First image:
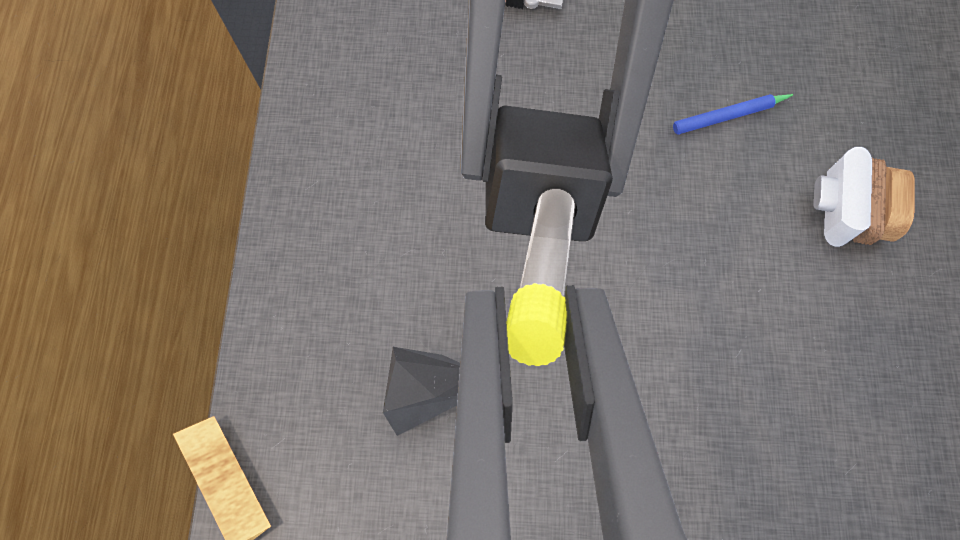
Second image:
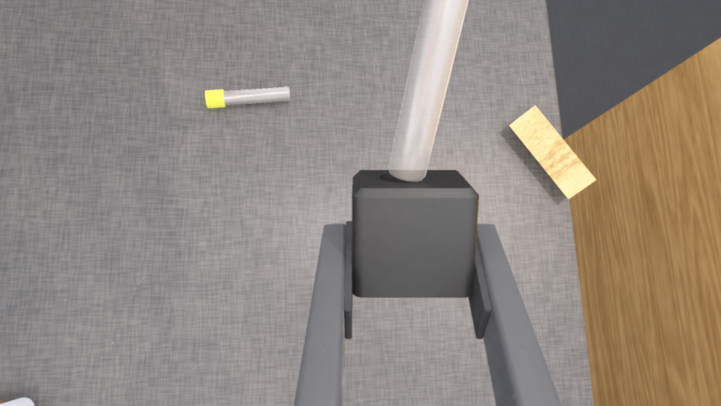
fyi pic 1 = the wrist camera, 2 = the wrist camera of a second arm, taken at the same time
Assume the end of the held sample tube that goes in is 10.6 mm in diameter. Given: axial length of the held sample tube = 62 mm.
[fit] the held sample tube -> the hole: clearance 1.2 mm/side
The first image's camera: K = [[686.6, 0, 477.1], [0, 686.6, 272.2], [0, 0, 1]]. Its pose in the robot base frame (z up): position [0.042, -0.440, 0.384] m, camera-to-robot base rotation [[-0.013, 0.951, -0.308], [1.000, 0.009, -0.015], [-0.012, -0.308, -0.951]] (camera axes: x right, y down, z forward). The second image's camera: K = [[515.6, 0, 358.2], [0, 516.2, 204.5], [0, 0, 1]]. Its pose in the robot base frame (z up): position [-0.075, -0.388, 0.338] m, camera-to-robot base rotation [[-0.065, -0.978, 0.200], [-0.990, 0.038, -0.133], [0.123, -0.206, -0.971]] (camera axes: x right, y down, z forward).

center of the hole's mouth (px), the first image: (555, 211)
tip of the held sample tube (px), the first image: (556, 203)
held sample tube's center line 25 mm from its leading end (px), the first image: (548, 250)
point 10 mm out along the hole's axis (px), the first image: (557, 233)
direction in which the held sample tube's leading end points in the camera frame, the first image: [0.17, -0.57, 0.80]
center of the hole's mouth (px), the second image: (402, 177)
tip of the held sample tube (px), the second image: (406, 174)
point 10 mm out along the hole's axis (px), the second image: (403, 142)
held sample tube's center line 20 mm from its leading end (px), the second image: (422, 104)
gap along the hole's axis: 2 mm
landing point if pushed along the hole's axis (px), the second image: (405, 180)
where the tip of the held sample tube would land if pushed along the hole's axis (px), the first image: (555, 199)

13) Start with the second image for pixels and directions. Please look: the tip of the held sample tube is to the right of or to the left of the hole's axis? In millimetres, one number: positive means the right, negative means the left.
1

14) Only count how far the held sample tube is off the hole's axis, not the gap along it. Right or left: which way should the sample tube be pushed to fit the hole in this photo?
It should be pushed to the left.

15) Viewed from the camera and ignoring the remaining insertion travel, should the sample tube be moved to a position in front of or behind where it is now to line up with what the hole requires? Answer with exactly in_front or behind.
behind

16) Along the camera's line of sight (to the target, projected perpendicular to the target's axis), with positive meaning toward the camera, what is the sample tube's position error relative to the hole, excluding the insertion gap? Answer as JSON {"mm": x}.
{"mm": 4}

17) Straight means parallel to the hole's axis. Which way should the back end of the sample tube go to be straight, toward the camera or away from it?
Away from the camera, by 7°.

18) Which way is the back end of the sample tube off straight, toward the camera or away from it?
Toward the camera, by 7°.

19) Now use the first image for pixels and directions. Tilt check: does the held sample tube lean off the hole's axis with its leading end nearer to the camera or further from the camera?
further

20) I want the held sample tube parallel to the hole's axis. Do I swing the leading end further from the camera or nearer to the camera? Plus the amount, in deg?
10 degrees nearer
